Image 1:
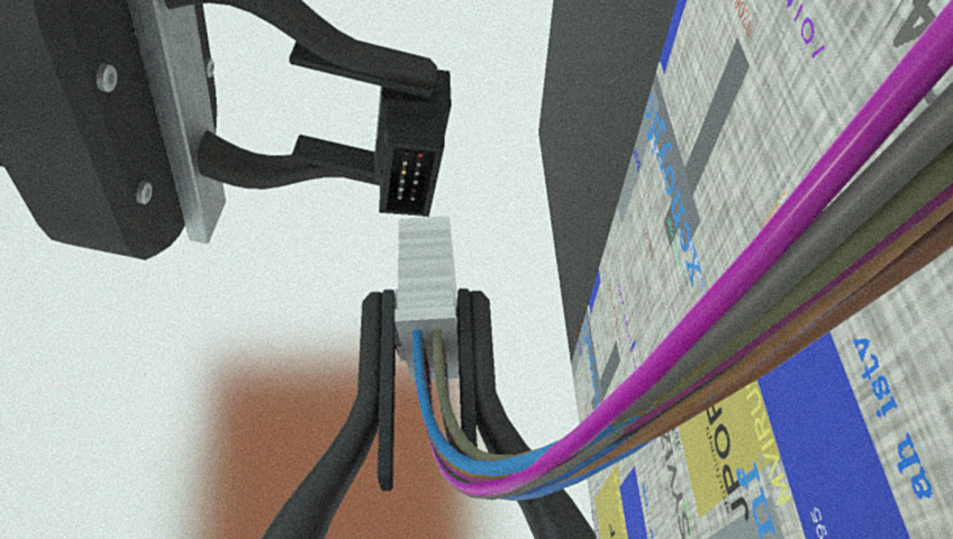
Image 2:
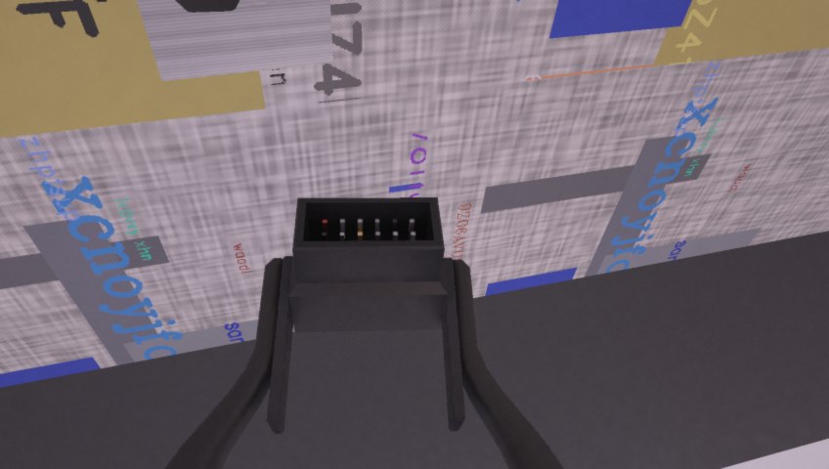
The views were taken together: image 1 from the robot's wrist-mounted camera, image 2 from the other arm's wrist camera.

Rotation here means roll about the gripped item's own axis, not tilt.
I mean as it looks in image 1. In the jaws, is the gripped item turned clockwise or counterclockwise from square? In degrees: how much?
5 degrees counterclockwise
